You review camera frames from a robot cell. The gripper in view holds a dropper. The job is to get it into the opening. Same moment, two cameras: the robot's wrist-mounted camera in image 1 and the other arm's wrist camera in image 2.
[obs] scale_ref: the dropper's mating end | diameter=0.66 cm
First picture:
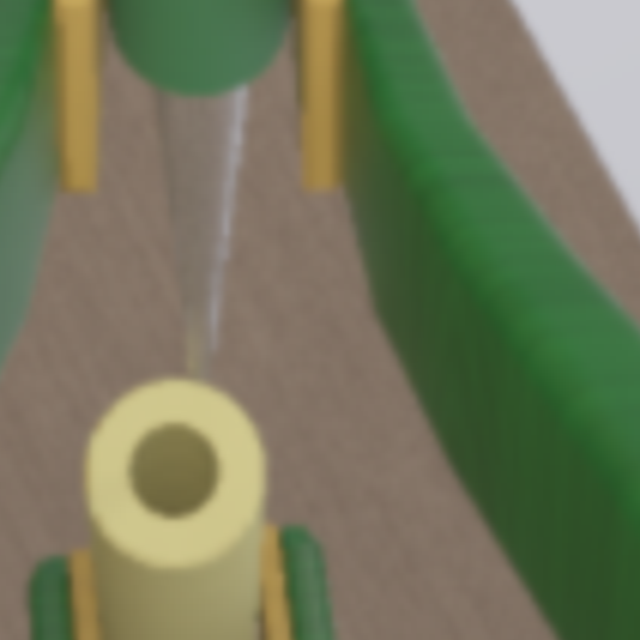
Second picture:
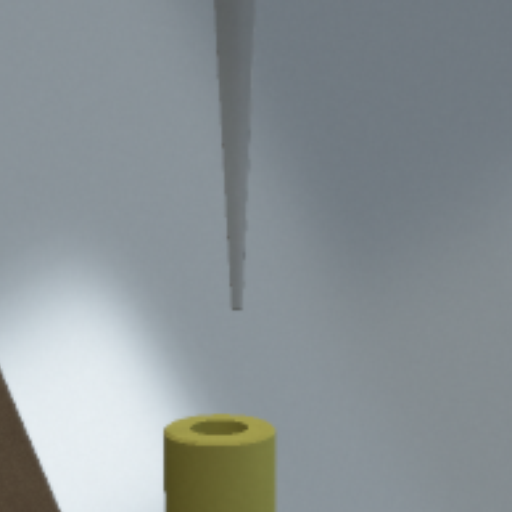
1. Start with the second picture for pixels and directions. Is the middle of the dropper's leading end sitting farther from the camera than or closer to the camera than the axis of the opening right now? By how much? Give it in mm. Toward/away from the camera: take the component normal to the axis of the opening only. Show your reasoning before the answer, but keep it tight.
The second picture: tip at (237, 309), opening at (219, 427)
The first picture: tip at (200, 373), opening at (174, 470)
Let g be the gap along the axis, d the offset away from the second picture's camera, and s the offset to the right in the second picture
s ≈ 2.3 mm
In the second picture it looks 14.2 mm out along the axis: 0.97 g + 0.26 d = 14.2
In the first picture it looks 6.3 mm out along the axis: 0.33 g + 0.94 d + 0.07 s = 6.3
Solving: g = 14.2 mm, d = 1.5 mm
Answer: Farther, 1.5 mm
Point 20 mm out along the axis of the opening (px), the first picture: (171, 367)
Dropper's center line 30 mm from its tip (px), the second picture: (235, 49)
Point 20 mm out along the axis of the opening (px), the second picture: (217, 263)
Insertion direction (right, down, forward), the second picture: [0.01, 0.97, 0.23]
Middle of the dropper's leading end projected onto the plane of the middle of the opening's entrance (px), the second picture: (237, 424)
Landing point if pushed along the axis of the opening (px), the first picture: (201, 446)
